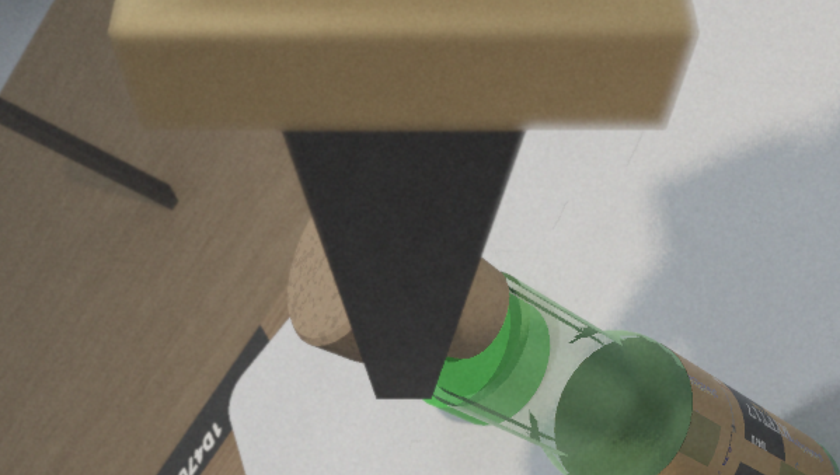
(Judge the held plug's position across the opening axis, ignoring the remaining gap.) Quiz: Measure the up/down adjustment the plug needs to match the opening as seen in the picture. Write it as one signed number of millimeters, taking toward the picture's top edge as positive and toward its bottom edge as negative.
-4.1 mm
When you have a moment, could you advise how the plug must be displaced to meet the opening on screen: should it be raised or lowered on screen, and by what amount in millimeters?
Lowered, 4.1 mm
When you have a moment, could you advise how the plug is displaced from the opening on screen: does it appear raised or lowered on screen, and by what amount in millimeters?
Raised, 4.1 mm
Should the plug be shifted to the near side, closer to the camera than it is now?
No
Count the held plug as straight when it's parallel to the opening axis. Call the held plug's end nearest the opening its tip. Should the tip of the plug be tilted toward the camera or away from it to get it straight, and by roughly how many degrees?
Away from the camera, 4°
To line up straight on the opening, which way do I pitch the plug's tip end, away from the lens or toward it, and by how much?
Away from the lens, 4°
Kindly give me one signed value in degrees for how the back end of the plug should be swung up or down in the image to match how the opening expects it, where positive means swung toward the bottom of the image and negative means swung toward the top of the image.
-4°
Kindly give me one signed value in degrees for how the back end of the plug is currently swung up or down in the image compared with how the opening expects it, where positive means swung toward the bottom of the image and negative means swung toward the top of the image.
+4°
